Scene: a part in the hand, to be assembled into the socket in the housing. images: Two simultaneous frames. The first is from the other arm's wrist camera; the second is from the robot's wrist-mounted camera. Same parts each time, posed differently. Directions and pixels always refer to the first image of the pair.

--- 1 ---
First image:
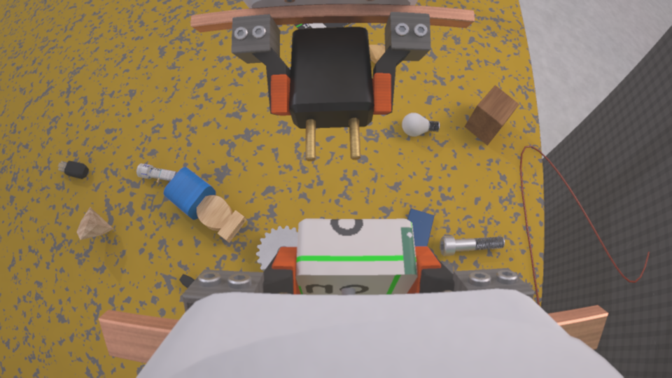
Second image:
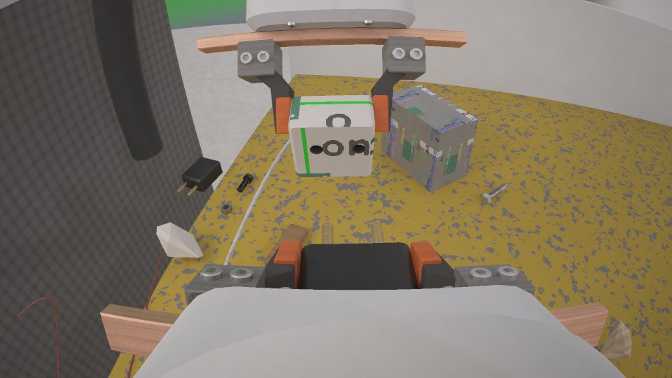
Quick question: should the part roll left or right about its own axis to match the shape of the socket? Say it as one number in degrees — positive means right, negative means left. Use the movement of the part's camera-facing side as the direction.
1.4

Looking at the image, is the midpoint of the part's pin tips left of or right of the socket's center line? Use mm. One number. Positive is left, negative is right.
5.6

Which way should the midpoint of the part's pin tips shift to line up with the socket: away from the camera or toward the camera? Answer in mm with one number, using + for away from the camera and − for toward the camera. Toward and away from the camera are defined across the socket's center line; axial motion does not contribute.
-3.6

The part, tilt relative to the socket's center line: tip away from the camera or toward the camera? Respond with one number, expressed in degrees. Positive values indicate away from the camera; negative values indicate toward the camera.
17.0

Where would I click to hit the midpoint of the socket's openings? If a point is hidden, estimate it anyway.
(347, 237)

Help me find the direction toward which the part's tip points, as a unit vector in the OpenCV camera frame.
[0.02, 0.96, -0.27]

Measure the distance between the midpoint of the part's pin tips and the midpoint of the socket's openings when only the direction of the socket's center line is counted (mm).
37.7 mm

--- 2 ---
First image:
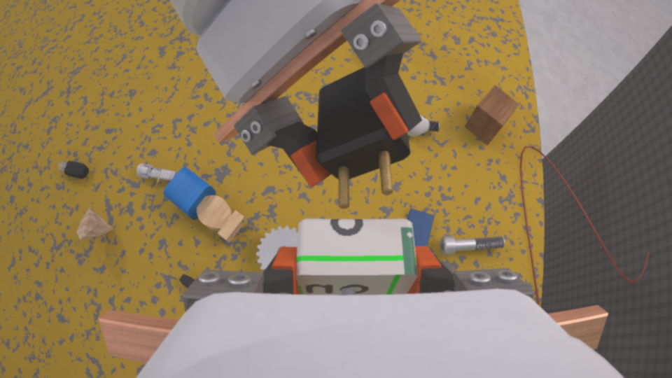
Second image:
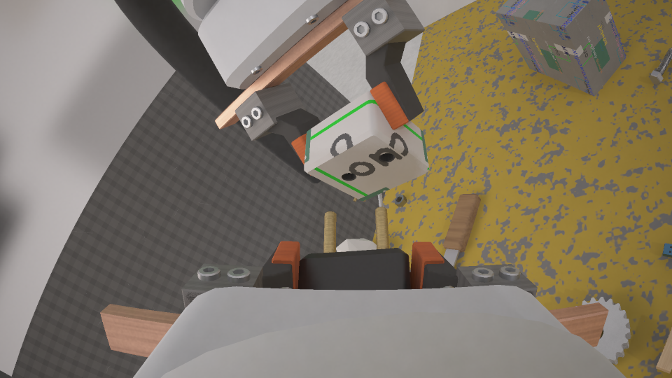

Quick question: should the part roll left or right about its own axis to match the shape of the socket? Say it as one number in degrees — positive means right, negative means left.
33.2

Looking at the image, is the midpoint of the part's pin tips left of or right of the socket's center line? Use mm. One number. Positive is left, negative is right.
-6.8

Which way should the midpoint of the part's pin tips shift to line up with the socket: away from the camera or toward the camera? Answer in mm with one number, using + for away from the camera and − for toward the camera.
-1.0

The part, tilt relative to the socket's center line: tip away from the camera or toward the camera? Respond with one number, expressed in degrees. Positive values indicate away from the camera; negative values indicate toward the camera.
0.0

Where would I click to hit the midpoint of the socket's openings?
(347, 237)

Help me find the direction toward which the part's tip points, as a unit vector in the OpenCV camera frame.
[0.00, 0.84, -0.54]

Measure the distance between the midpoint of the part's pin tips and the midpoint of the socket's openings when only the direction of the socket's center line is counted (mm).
15.8 mm
